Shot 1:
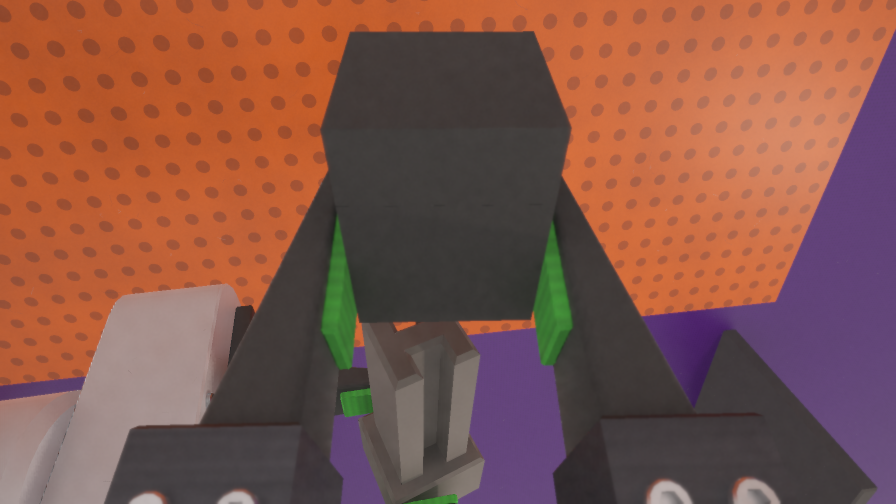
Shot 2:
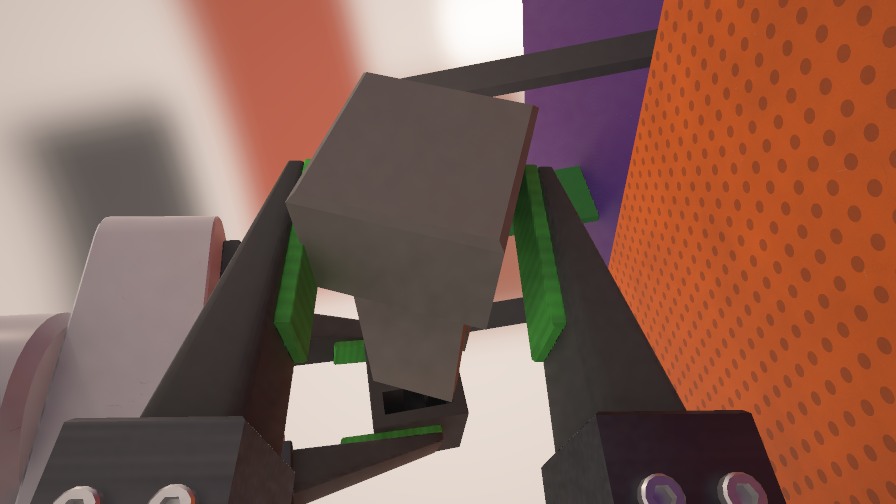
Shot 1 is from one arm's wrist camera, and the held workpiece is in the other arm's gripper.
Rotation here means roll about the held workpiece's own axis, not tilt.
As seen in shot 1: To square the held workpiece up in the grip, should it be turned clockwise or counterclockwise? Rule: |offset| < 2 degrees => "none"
clockwise
